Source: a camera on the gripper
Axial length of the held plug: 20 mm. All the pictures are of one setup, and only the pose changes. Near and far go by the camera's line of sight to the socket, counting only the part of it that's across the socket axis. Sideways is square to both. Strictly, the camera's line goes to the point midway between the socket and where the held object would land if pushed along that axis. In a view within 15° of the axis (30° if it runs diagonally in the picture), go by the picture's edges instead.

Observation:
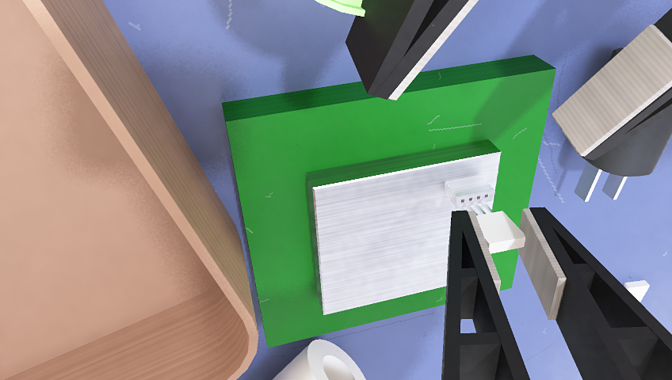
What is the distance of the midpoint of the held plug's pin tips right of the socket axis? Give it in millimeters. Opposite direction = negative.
-2.0
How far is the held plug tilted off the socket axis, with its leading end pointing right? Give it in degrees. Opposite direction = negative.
-2
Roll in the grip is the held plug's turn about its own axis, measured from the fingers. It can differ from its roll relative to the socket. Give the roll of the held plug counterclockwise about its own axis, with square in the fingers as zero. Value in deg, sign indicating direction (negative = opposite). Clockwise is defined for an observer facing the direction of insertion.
-3

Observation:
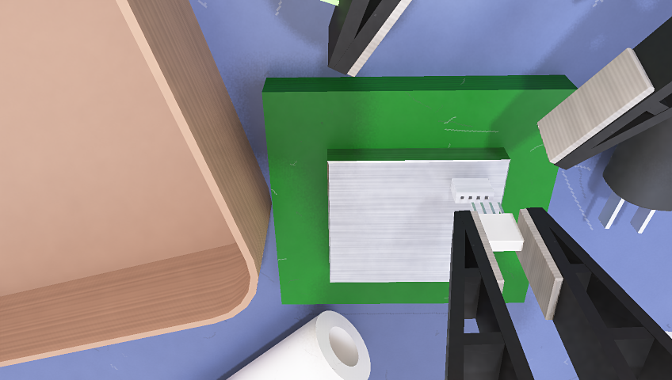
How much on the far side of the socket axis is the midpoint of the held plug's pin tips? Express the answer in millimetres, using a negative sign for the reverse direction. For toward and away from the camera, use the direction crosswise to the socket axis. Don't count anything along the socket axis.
-4.9
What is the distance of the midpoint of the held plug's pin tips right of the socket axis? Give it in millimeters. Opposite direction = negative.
2.3
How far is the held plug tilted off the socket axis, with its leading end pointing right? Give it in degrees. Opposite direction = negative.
1
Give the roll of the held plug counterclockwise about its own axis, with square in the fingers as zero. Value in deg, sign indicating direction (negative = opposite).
-2

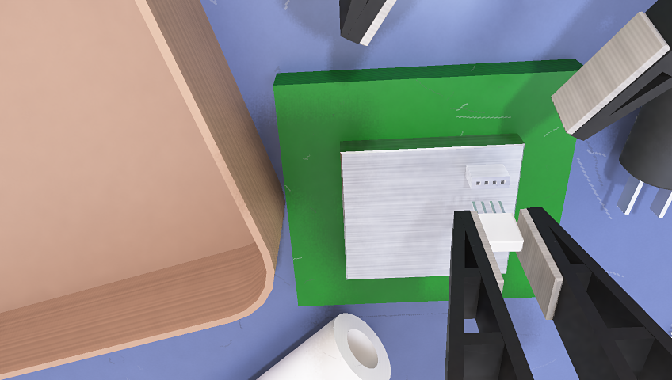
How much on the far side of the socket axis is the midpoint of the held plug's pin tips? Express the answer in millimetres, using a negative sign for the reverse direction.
-2.3
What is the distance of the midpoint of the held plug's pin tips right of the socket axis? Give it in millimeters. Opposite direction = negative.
-3.7
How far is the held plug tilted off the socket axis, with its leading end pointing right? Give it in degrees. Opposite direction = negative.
4
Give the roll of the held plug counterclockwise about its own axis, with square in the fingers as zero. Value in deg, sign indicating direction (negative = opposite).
0

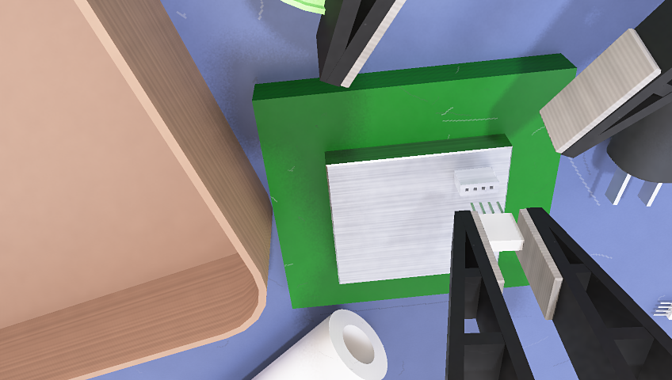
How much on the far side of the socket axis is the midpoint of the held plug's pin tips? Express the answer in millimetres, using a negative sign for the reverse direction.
-1.7
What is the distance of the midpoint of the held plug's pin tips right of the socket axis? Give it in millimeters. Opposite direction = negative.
-0.5
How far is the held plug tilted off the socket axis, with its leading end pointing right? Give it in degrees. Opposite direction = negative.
2
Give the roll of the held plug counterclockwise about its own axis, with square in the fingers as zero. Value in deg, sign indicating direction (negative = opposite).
0

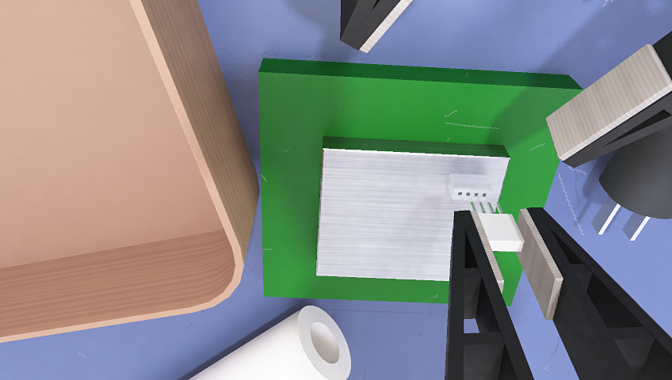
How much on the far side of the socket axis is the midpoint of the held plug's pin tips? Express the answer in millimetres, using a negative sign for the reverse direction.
-1.0
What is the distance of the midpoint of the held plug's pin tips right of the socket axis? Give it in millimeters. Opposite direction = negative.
2.2
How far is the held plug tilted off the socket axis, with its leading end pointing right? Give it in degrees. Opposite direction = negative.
0
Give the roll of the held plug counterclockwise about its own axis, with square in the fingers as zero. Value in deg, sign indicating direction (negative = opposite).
-4

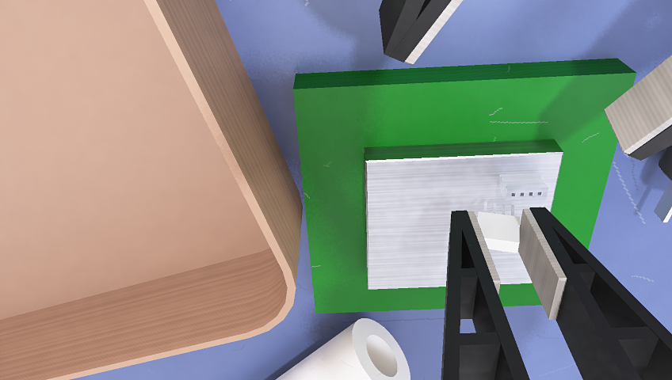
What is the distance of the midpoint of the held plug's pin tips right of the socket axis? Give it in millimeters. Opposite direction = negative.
-8.2
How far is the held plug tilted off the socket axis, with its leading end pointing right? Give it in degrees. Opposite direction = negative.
14
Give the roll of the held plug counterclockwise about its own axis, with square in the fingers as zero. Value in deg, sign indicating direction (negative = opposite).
0

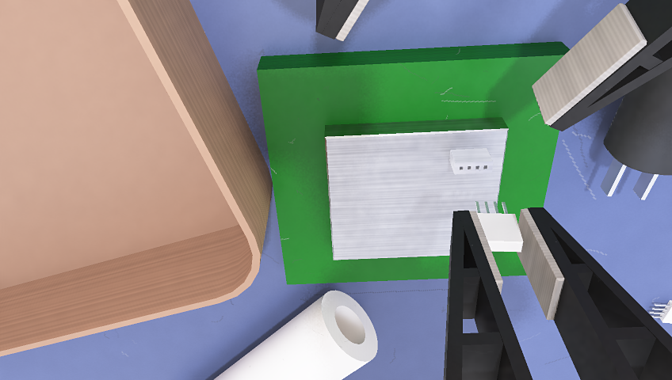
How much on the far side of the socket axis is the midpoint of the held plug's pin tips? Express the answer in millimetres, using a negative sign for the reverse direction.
2.8
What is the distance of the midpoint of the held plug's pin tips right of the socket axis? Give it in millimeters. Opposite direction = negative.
0.5
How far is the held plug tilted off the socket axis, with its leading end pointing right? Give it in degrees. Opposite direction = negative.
6
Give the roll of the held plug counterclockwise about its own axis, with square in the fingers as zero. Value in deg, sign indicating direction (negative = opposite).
0

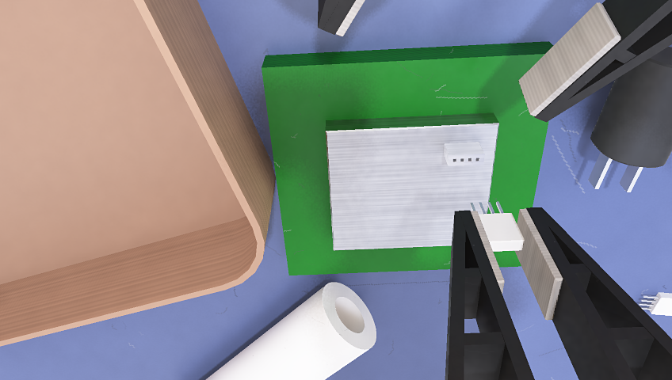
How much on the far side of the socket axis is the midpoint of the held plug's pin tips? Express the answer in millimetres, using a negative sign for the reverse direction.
0.0
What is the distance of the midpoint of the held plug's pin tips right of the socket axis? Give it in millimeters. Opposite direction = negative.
0.0
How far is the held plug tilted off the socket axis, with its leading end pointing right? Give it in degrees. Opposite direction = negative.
0
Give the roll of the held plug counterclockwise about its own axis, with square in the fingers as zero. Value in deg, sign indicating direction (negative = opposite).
0
